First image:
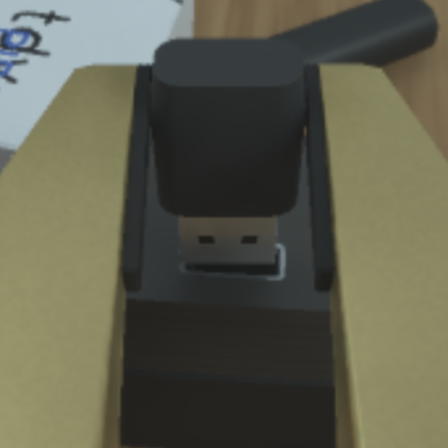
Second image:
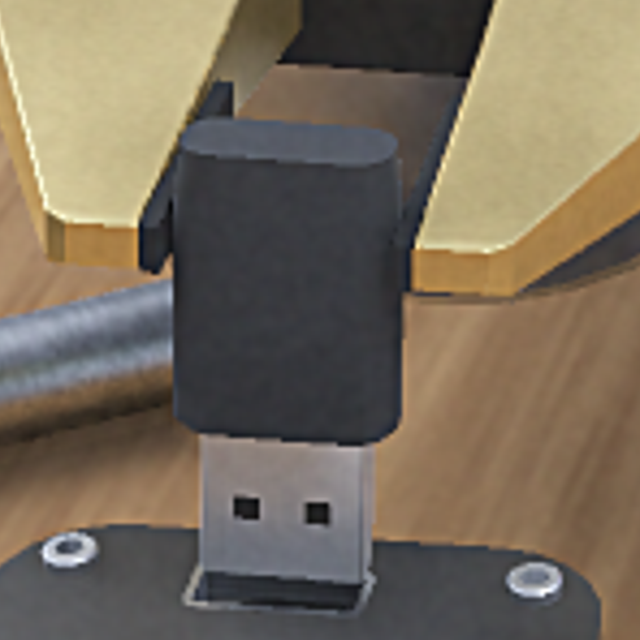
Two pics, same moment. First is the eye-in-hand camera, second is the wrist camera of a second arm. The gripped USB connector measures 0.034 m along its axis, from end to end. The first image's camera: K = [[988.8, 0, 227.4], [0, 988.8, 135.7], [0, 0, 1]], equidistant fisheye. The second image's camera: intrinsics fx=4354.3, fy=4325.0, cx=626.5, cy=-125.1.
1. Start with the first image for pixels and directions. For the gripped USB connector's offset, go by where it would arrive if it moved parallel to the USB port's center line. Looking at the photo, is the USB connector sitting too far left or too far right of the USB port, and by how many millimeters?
Too far left, 0.7 mm
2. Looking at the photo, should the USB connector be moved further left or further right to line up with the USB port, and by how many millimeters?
Further right, 0.7 mm
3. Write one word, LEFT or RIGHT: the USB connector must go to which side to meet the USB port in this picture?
RIGHT
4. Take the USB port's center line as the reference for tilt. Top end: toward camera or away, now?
toward
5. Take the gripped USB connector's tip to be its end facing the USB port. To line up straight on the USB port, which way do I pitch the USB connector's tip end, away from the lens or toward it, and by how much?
Toward the lens, 5°
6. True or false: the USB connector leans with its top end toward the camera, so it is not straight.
True
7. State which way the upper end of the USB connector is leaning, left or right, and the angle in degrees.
Left, 2 degrees
